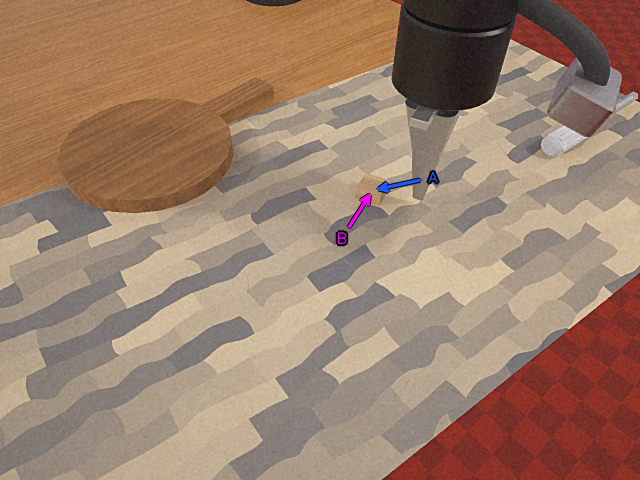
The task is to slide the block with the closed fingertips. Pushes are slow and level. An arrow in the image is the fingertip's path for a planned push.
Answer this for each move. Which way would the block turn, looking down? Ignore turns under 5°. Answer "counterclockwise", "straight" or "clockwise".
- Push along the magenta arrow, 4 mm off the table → straight
